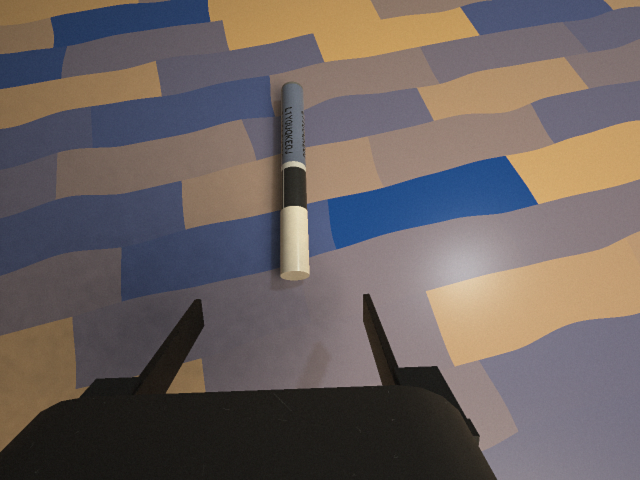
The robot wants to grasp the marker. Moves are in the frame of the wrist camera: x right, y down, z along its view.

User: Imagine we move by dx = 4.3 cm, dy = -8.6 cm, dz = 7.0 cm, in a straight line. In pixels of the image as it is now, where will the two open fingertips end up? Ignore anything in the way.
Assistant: (304, 159) and (414, 157)

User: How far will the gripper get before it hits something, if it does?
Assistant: About 8.3 cm
